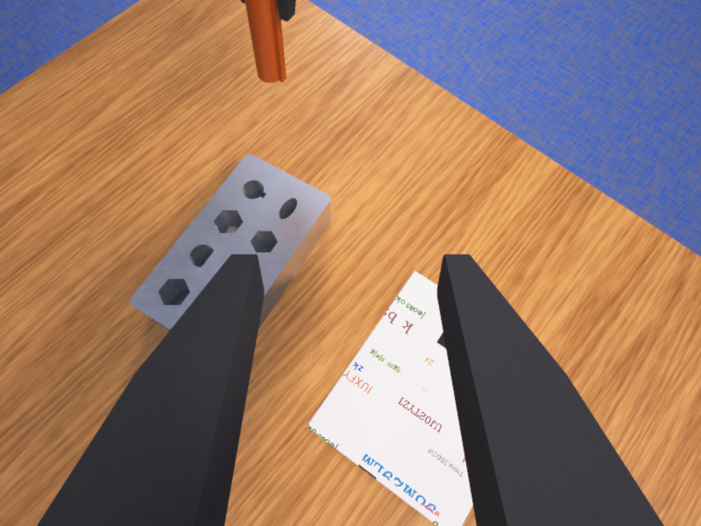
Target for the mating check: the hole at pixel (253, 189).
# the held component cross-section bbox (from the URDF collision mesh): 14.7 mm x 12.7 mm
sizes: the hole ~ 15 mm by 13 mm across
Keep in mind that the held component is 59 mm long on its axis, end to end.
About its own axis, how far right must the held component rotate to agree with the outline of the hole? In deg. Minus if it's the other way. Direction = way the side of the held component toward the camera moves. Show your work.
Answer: Across its tip, its midline runs from (258, 66) to (282, 79)
Matched to the hole, that would run from (258, 67) to (282, 79)
So it's rolled about 1° left
=> 1

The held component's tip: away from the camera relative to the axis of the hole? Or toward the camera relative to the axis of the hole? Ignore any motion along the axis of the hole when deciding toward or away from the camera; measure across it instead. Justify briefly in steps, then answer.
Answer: Tip at (270, 73), hole at (253, 189)
Gap along the axis ≈ 64.9 mm
Pushed straight in, it lands at (285, 151)
Its miss has a component of 29.6 px away from the camera
Scale that way ≈ 1.39 px/mm
Offset = 29.6 / 1.39 = 21.3 mm
=> away

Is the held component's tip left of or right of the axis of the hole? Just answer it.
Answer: right

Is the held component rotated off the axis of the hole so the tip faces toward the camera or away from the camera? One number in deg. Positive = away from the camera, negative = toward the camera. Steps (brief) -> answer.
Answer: Tip at (270, 73)
30 mm back along its center line: (263, 22)
If it were straight, that would be at (260, 21)
The difference has a component of 2.1 px toward the camera
At about 1.71 px/mm, that's 2.1 / 1.71 = 1.2 mm
Its top leans asin(1.2 / 30) = 2° that way, so its tip points away from the camera
=> 2
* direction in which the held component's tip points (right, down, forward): [-0.07, 0.34, 0.94]
